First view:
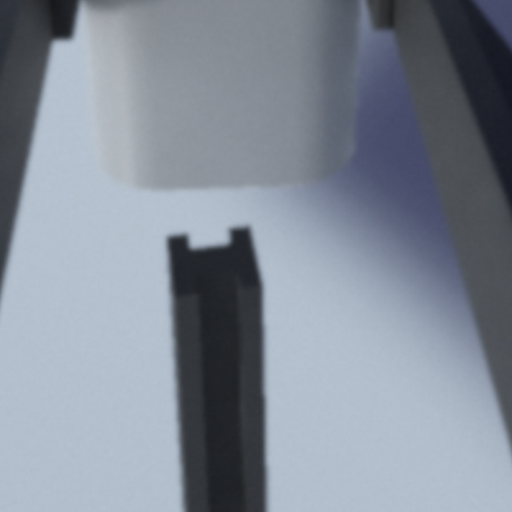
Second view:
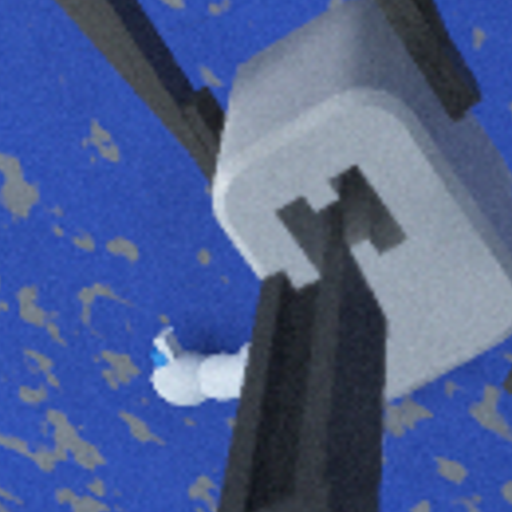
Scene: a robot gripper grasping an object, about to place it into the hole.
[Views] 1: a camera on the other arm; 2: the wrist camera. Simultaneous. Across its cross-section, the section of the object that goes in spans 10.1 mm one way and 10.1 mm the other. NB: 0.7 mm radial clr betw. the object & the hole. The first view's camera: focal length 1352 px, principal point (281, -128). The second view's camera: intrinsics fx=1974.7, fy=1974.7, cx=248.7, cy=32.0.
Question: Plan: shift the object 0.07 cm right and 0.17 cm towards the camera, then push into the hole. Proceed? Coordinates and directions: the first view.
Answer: Not yet. That move goes the wrong way. Tilt the object's rear end 3 deg away from the camera, pivoting on its tip. Twist it 6 deg counterclockwise, as seen from its rear end. Move the object 0.07 cm right and 0.17 cm away from the camera. Then slide it straight in.
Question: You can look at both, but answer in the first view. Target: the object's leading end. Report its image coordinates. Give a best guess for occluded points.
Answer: (213, 259)
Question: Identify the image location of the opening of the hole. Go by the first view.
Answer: (215, 110)
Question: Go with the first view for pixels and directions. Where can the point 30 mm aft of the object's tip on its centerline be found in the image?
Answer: (220, 442)
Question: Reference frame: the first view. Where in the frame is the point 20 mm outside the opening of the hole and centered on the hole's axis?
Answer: (219, 243)
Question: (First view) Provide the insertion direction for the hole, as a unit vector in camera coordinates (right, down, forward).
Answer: [0.01, -0.86, -0.50]
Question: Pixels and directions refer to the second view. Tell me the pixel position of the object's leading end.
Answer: (325, 298)
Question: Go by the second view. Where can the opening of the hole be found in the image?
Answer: (341, 225)
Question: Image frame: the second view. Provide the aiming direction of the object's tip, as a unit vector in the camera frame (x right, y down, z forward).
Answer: [0.08, -0.28, 0.96]
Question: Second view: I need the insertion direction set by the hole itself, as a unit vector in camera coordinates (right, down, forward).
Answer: [0.06, -0.33, 0.94]
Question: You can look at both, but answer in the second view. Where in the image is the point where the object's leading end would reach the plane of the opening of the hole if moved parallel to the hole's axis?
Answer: (329, 217)
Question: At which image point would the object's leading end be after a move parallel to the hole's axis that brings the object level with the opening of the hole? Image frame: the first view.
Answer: (209, 120)
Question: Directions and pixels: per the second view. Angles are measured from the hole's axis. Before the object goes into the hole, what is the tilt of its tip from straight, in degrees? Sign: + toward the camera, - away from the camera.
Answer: -3°
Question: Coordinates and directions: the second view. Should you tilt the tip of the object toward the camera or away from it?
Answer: toward
